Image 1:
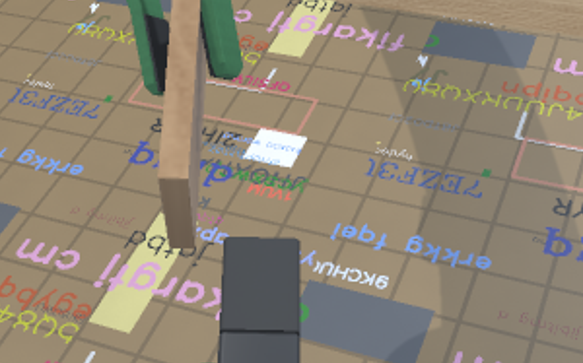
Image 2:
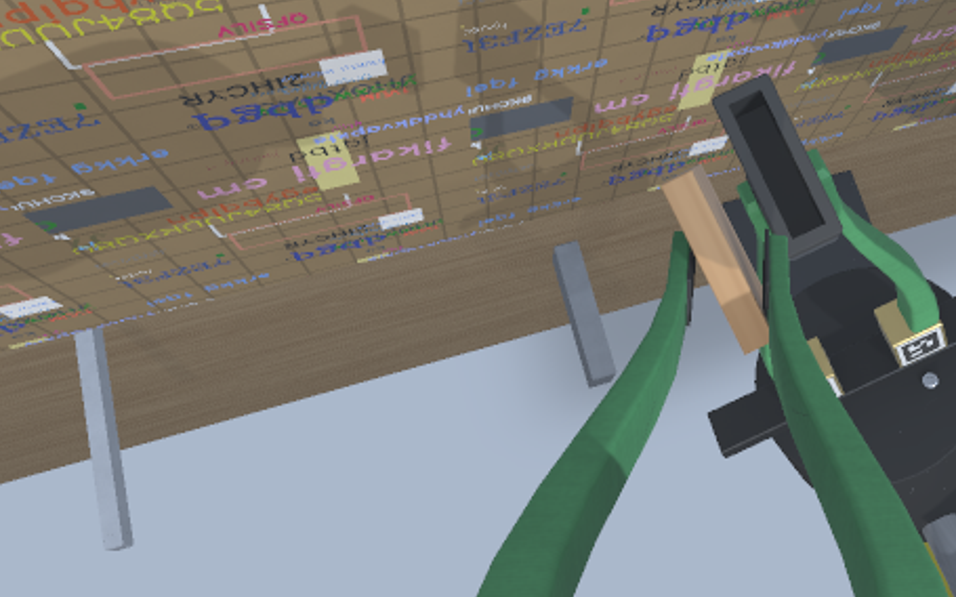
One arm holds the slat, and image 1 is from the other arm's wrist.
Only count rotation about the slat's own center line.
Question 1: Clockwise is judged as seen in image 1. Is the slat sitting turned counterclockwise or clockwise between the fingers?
Clockwise
